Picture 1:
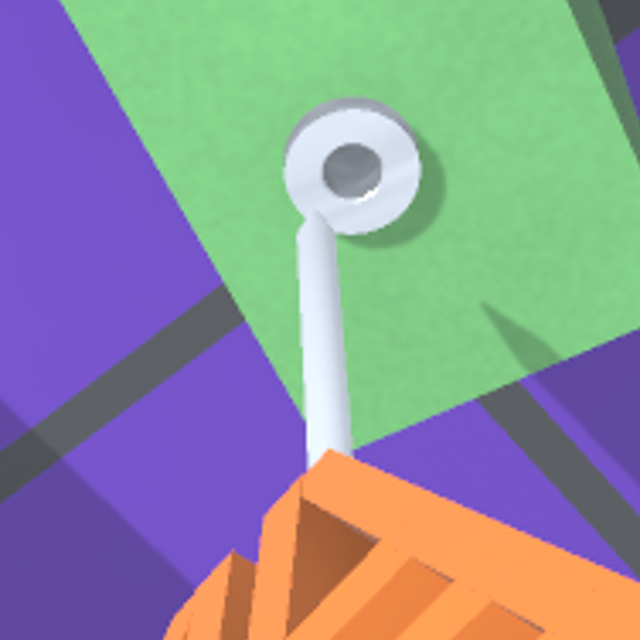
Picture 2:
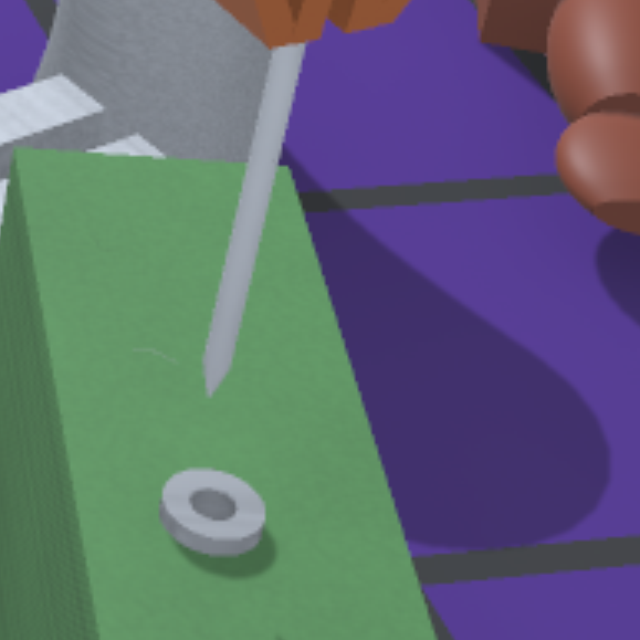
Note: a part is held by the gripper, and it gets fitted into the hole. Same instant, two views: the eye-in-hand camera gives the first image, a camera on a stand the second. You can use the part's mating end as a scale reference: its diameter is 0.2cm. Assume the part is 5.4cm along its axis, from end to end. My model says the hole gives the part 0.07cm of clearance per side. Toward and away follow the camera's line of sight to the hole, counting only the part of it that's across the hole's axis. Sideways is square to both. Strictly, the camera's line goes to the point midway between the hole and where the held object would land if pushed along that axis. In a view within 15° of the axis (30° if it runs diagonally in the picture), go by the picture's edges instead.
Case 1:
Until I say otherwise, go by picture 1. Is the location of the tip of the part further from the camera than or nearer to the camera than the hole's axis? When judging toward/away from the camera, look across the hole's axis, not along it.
Nearer

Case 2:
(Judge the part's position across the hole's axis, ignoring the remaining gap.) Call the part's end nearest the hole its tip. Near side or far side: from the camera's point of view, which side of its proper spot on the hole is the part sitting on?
Near side

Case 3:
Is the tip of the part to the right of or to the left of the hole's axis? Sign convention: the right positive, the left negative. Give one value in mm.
-2

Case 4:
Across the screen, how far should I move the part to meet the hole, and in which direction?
2 mm to the right

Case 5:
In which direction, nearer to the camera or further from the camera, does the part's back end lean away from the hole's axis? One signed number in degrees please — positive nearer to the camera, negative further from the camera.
0

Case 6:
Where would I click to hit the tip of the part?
(314, 211)

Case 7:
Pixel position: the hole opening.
(352, 173)

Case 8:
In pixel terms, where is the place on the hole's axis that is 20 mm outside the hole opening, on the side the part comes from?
(367, 348)

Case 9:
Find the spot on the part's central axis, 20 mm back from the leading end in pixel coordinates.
(326, 404)

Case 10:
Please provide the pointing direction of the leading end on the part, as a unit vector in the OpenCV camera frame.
[0.00, -0.59, 0.81]

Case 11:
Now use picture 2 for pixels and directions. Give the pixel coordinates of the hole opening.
(214, 503)

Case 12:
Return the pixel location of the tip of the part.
(209, 395)

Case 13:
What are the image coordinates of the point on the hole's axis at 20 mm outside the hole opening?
(261, 296)

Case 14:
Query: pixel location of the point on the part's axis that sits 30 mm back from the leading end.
(285, 66)

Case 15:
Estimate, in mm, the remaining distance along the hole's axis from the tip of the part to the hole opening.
8 mm

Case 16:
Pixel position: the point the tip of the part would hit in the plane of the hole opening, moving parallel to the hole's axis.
(191, 478)

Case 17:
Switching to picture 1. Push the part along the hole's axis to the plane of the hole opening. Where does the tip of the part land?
(311, 145)

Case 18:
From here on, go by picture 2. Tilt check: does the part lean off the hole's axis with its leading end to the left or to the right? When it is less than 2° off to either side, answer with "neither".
neither

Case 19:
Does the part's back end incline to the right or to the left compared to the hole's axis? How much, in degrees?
0°
